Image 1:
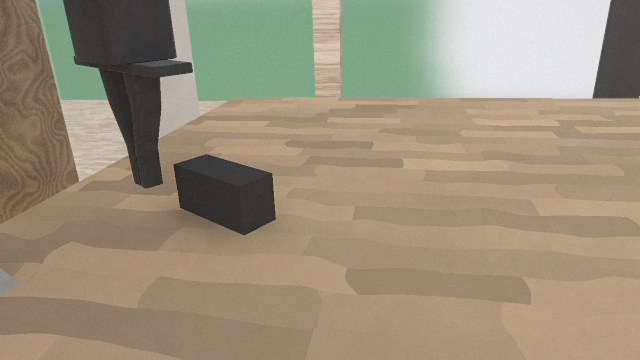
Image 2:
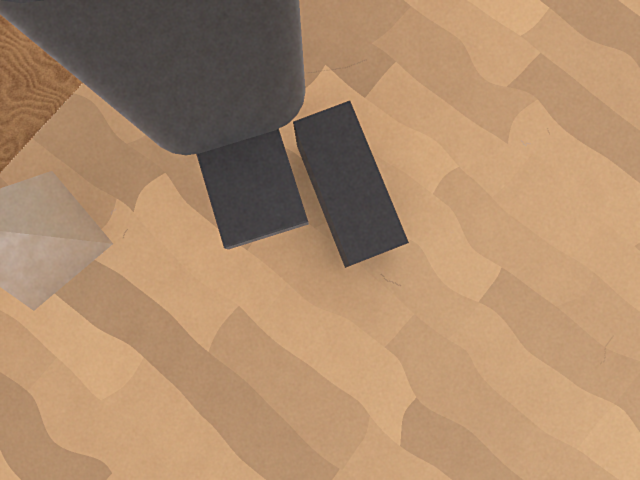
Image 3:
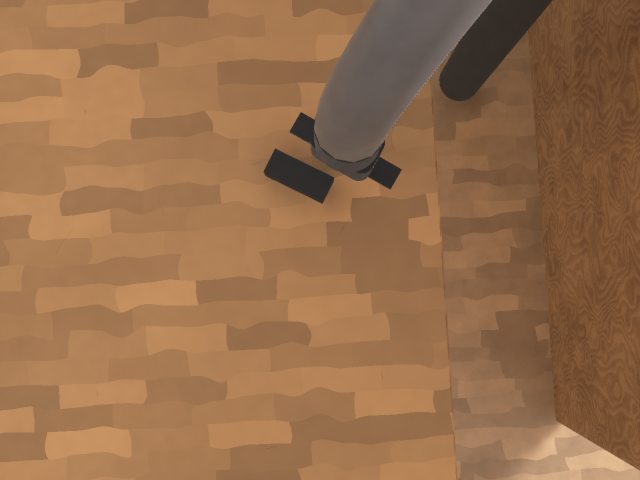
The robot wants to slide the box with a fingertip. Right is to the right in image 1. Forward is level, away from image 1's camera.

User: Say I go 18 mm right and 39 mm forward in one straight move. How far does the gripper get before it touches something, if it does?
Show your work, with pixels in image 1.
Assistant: Path of the gripper's tip: (148, 183) to (188, 164)
Height above the table: 27 mm to 27 mm
After 15 mm, a finger hits the box at (175, 175).
Answer: About 15 mm
